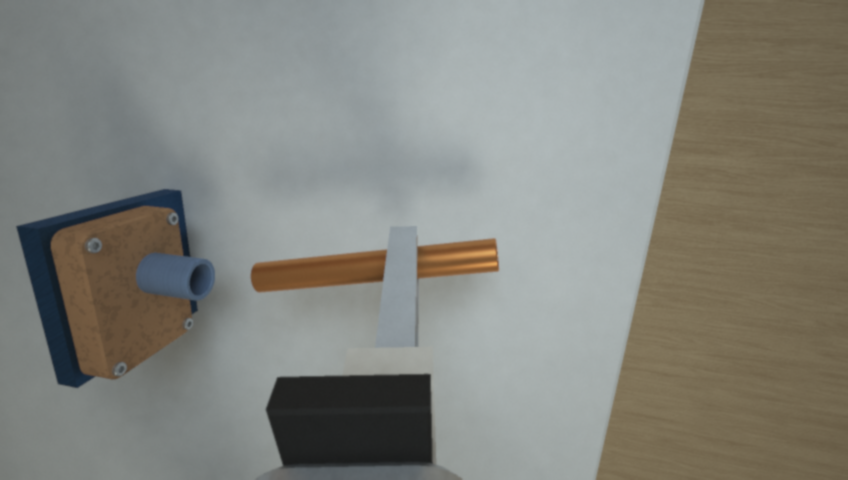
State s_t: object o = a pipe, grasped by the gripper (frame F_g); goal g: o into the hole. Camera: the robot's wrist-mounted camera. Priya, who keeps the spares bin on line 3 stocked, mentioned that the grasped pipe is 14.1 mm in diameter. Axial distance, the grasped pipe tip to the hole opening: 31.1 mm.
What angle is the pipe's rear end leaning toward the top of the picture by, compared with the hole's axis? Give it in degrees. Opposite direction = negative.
12
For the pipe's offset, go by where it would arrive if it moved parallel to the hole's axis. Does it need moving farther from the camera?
Yes.
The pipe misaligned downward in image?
No
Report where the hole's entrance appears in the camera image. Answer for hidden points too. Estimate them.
(201, 279)
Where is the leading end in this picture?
(259, 277)
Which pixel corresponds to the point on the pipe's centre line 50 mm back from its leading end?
(362, 267)
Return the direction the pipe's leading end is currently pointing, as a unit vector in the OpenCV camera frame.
[-0.98, 0.10, 0.19]
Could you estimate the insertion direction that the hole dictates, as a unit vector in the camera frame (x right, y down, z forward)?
[-0.97, -0.10, 0.20]
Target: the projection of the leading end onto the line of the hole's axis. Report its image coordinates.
(260, 287)
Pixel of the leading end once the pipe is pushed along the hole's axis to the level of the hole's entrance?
(200, 269)
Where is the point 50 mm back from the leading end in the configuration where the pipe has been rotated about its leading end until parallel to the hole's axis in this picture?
(361, 291)
